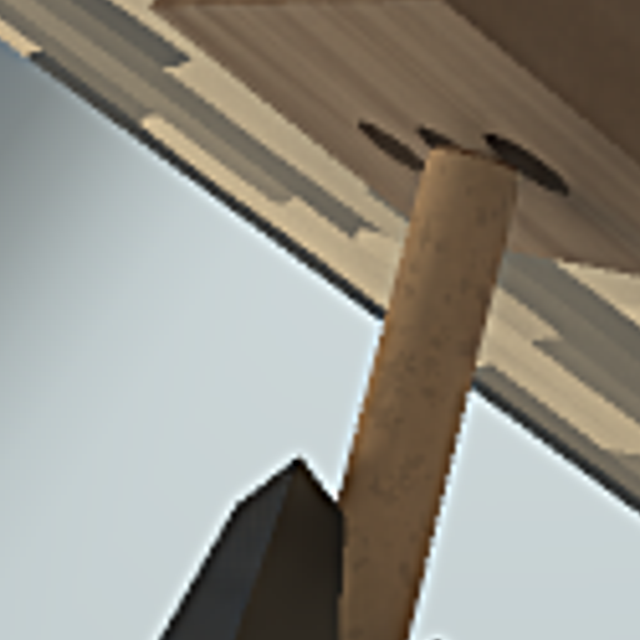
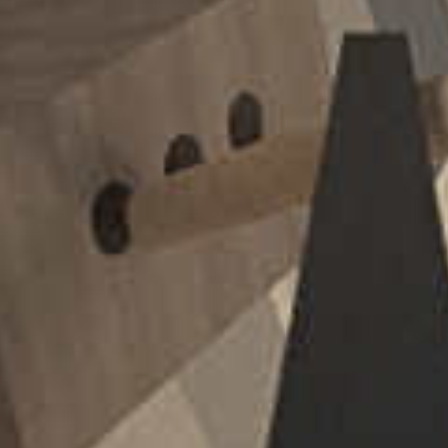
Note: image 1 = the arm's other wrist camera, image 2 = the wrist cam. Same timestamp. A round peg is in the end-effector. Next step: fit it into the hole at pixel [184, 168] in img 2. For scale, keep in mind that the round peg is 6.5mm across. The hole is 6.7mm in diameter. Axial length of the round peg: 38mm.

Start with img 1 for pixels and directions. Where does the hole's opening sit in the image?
[456, 156]

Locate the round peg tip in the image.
[476, 159]

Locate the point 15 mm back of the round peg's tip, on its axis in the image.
[417, 391]

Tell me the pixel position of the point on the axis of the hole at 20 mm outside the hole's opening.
[292, 411]

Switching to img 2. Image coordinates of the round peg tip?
[150, 220]

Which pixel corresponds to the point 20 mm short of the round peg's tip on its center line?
[305, 165]

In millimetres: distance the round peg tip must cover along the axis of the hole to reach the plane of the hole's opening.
1.0 mm

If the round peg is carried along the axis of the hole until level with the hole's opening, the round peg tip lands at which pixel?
[141, 220]

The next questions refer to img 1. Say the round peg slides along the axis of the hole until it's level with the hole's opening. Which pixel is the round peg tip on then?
[485, 145]

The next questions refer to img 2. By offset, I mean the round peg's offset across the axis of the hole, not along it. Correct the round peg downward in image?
No

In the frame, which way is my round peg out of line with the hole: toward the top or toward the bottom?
bottom

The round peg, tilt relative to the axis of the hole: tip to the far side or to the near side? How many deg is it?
Far side, 12.5°

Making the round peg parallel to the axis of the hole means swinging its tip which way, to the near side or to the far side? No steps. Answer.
Near side

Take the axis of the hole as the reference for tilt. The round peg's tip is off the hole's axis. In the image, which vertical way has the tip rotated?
Down

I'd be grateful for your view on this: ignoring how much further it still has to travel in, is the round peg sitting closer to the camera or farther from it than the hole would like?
closer

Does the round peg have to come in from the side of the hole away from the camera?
No

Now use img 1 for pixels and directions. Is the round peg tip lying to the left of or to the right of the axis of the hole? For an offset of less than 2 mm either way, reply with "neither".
neither

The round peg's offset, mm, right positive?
1.2 mm
